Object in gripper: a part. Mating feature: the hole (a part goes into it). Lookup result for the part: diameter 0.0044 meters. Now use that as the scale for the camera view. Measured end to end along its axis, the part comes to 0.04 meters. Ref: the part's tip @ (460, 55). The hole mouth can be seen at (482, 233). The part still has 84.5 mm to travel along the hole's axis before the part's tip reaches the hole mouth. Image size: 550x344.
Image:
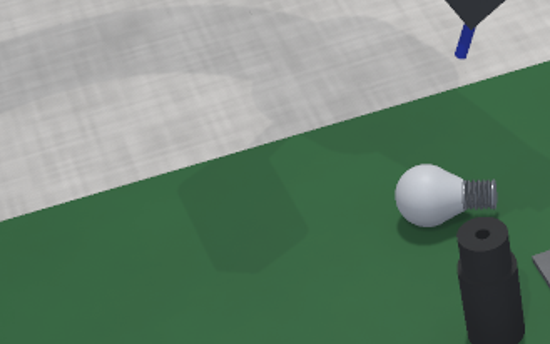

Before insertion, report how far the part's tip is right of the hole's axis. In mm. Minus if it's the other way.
+1.2
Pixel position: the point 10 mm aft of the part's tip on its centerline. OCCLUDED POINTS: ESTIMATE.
(467, 33)
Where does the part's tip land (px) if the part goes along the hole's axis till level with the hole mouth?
(485, 232)
